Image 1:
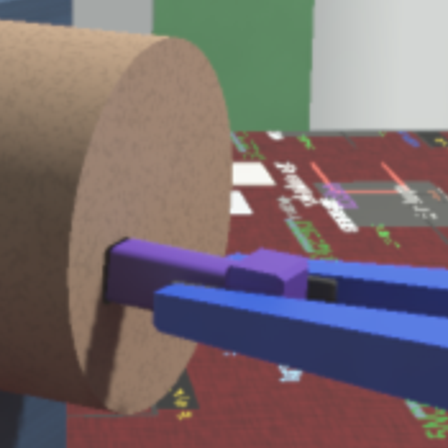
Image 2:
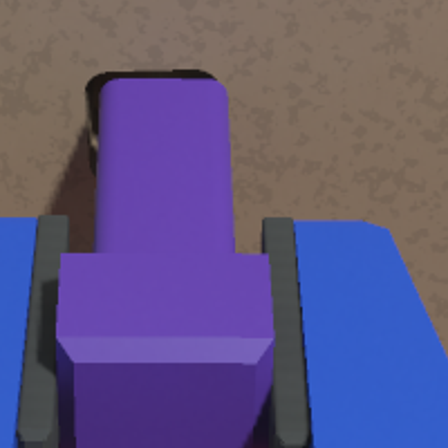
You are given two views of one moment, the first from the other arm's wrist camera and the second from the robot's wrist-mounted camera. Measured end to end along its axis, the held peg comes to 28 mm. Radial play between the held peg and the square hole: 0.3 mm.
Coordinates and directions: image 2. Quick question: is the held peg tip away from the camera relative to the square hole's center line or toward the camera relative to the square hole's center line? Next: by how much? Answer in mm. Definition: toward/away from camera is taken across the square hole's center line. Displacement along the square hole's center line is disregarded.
0.0 mm
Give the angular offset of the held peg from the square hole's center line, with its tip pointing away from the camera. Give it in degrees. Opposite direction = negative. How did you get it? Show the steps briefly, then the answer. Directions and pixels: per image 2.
If it were straight, the held peg would be seen about 33° from end-on
It's seen about 37° from end-on
Its rear end leans 37 - 33 = 4° away from the camera, so its tip points toward the camera
Final answer: -4
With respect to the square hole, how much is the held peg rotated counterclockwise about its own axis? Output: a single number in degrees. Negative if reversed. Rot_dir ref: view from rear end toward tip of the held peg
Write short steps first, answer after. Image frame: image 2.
Across its tip, its midline runs from x=100, y=130 to x=226, y=131
Matched to the square hole, that would run from x=100, y=132 to x=226, y=128
So it's rolled about 3° clockwise
Final answer: -3
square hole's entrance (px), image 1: x=116, y=270
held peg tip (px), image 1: x=121, y=269
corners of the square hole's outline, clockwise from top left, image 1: x=103, y=248, x=130, y=234, x=129, y=291, x=102, y=307
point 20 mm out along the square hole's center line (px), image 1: x=237, y=289
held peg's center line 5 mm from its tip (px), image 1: x=150, y=276
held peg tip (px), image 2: x=163, y=130
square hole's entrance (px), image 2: x=153, y=127
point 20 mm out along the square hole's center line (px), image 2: x=150, y=310
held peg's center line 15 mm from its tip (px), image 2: x=163, y=274
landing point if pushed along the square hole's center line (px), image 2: x=163, y=127
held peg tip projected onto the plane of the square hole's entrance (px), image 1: x=118, y=269
